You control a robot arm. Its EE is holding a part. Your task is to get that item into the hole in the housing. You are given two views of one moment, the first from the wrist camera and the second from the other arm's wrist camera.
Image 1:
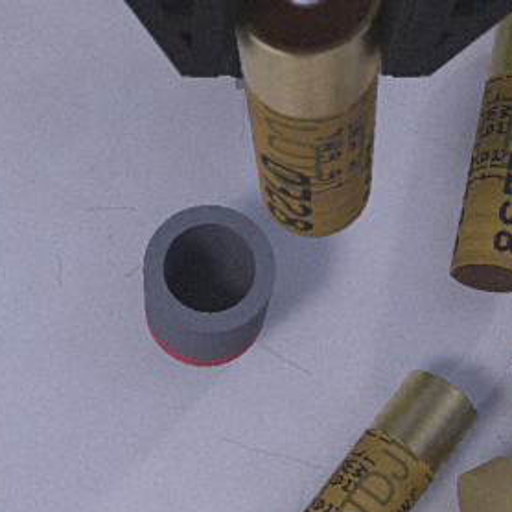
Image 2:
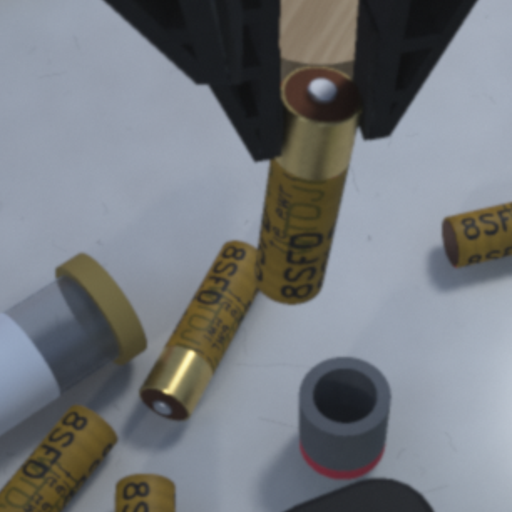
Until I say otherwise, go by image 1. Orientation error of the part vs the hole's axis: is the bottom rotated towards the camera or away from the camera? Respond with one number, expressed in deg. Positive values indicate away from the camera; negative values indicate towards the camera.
1.9

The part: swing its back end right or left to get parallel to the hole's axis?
Right

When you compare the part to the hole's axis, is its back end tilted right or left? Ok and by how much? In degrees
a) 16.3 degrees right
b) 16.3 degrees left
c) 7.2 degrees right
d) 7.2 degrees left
d

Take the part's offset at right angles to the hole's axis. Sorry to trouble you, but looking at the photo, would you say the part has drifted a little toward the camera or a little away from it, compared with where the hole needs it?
toward

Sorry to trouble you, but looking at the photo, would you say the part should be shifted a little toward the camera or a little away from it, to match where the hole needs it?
away
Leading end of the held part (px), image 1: (315, 185)
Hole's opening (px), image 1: (209, 268)
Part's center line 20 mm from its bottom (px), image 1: (312, 120)
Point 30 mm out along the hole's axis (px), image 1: (216, 199)
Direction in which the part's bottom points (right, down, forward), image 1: [0.13, 0.18, 0.98]
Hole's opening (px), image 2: (345, 395)
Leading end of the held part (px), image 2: (288, 278)
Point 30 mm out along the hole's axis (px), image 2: (349, 323)
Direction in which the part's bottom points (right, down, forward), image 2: [-0.16, 0.53, 0.84]
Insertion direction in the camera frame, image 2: [-0.03, 0.49, 0.87]
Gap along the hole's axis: 45 mm
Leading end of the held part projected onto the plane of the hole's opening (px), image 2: (290, 392)
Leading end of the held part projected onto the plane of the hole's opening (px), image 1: (284, 292)
